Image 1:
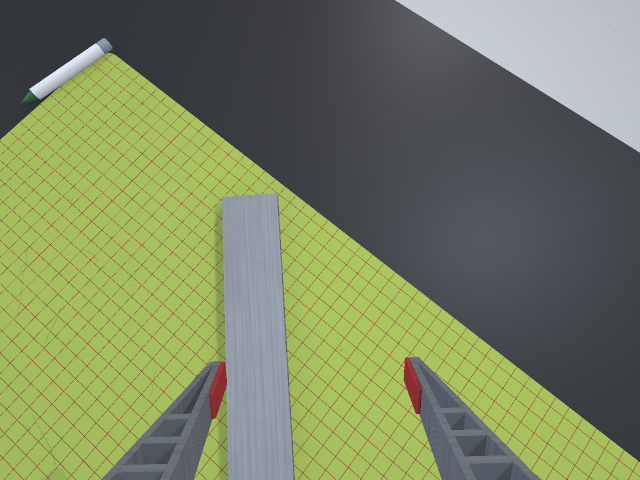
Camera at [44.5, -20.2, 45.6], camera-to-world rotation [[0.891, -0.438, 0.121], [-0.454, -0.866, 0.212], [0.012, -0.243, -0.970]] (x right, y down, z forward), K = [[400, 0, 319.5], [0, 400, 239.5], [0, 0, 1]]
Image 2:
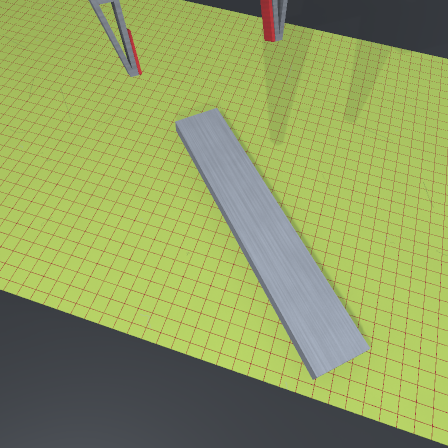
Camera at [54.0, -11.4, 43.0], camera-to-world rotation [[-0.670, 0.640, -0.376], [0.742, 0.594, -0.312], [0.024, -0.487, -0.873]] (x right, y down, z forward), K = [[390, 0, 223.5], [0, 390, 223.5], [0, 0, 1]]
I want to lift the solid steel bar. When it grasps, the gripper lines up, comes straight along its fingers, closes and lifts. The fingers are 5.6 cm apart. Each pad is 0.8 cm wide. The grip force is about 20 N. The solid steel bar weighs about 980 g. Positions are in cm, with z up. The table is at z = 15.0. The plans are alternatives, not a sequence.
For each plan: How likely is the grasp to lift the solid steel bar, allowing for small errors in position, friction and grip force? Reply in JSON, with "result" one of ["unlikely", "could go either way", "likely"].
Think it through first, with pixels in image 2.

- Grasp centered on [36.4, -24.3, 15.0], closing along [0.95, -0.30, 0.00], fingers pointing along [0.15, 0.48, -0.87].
Open fingertips: [214, 178] and [267, 153]
Their height above the table: 0.0 cm
Way in: a finger hits the solid steel bar at [206, 160].
Answer: {"result": "unlikely"}

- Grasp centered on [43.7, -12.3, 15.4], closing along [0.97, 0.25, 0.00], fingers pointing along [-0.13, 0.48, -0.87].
Open fingertips: [286, 345] and [315, 278]
Their height above the table: 0.4 cm
Way in: a finger hits the solid steel bar at [307, 268].
Answer: {"result": "unlikely"}

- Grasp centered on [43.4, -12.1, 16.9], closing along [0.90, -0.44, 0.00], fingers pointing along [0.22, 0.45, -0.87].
Open fingertips: [274, 318] and [345, 289]
Their height above the table: 1.9 cm
Way in: clear.
Between the pads: nothing. They close 0.6 cm short of it.
Answer: {"result": "unlikely"}

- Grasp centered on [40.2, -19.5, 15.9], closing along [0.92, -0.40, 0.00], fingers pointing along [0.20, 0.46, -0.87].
Open fingertips: [224, 231] and [286, 207]
Their height above the table: 0.9 cm
Way in: clear.
The fingers overlap it by 0.6 cm from their tips.
Width at the pads: 4.2 cm
Once gripped, the pads press on it head-on.
Weight: about 980 g
Center of mass: [257, 221]
The pads can hold that.
Answer: {"result": "likely"}

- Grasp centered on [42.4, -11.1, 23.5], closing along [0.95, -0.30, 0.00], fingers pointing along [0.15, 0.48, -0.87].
Open fingertips: [322, 290] and [401, 242]
Their height above the table: 8.5 cm
Way in: clear.
Between the pads: nothing. They close 8.1 cm short of it.
Answer: {"result": "unlikely"}
